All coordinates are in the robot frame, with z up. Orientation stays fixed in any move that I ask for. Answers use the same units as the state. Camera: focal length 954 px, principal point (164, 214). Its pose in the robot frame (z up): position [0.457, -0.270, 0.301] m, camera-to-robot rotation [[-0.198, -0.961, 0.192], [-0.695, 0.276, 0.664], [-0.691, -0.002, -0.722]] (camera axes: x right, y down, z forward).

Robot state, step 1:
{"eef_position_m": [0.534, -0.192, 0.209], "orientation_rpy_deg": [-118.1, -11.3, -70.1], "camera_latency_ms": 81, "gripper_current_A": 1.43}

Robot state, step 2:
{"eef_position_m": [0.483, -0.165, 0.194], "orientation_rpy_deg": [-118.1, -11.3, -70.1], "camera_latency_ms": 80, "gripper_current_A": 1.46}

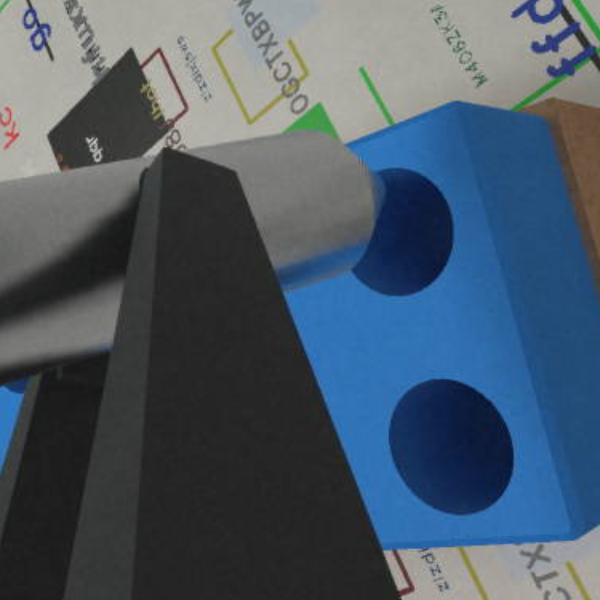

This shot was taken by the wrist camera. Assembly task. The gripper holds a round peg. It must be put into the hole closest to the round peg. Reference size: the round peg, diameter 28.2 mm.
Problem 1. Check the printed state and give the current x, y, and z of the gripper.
[0.483, -0.165, 0.194]

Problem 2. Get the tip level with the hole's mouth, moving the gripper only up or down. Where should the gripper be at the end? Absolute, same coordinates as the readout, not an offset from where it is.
[0.483, -0.165, 0.164]

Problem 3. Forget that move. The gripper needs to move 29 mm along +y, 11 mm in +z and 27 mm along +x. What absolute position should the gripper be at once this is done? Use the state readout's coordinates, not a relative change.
[0.510, -0.136, 0.205]
